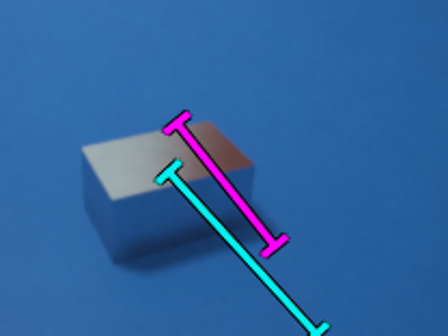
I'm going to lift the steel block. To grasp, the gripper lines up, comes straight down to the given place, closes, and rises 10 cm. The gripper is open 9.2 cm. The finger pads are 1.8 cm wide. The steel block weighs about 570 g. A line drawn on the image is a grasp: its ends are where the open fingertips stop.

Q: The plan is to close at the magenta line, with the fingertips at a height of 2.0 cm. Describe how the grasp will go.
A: It's held firmly, and lifts cleanly.
